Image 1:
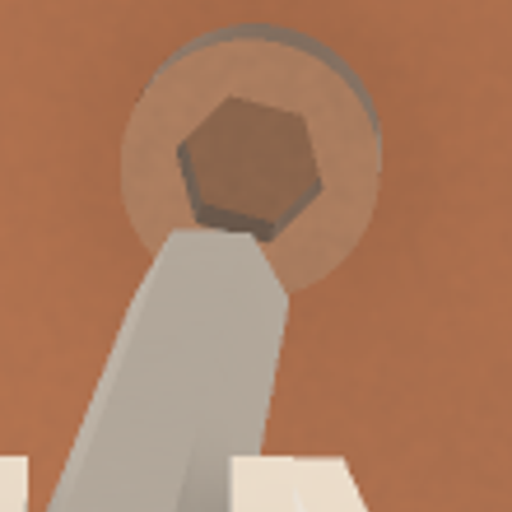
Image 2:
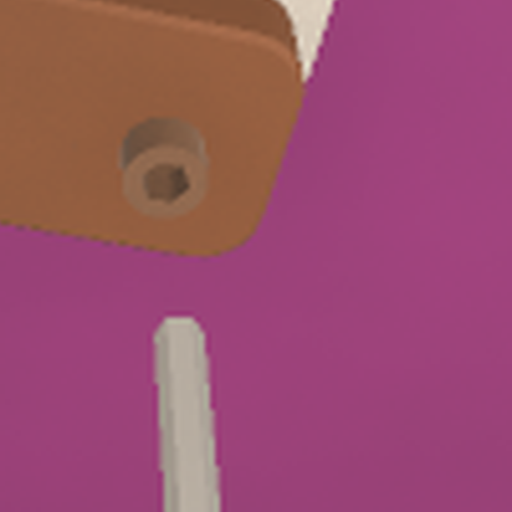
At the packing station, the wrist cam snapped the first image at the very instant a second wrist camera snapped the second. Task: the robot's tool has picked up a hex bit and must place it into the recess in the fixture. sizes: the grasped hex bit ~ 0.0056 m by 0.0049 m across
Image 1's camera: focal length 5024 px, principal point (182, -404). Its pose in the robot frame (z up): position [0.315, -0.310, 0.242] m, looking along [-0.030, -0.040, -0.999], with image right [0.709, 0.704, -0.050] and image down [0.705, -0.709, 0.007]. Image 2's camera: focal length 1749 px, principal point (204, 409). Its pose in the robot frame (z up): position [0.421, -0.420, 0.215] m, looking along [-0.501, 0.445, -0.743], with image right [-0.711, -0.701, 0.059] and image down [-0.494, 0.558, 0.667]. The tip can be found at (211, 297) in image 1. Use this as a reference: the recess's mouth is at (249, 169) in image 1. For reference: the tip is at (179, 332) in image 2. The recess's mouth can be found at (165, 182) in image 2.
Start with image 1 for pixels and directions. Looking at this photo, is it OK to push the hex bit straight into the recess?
No. Turn the hex bit 14.8° clockwise, as seen from its rear end. Shift the hex bit 1 mm up in the image. Then guide it straight in.
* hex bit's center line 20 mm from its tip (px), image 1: (184, 389)
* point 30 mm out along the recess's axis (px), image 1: (219, 269)
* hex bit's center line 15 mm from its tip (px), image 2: (185, 420)
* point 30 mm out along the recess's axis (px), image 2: (176, 331)
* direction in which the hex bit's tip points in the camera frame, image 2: [-0.06, -0.67, 0.74]
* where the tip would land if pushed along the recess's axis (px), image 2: (167, 177)
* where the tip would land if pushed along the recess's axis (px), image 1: (243, 190)
